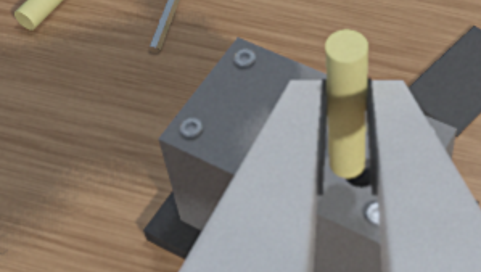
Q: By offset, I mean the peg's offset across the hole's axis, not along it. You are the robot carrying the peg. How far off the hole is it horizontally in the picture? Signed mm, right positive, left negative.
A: -3.1 mm
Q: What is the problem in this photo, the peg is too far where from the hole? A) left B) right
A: A
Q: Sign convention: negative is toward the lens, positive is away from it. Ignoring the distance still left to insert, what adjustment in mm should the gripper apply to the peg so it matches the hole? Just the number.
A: 3.8
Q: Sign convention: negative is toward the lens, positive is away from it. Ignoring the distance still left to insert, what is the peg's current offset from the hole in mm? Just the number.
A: -3.8
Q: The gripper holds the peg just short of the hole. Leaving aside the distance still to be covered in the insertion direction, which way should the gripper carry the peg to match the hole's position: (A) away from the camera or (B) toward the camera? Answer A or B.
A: A
